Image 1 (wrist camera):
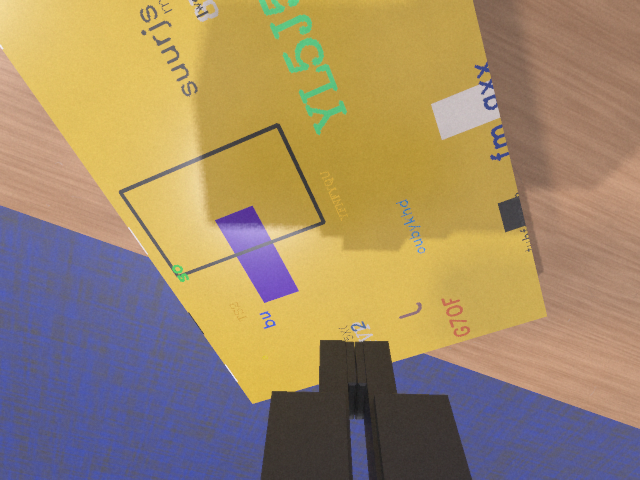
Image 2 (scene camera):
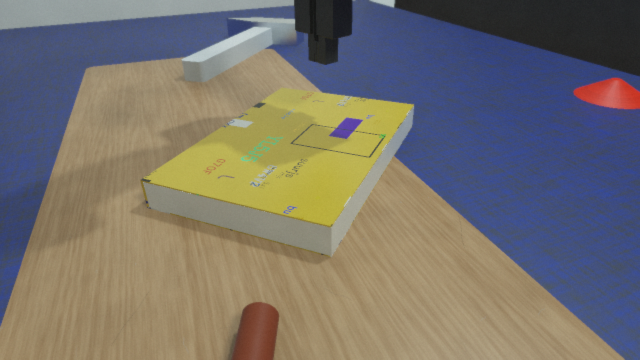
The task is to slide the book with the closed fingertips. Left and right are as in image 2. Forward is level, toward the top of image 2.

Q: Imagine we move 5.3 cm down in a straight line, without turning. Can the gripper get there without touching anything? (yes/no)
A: no
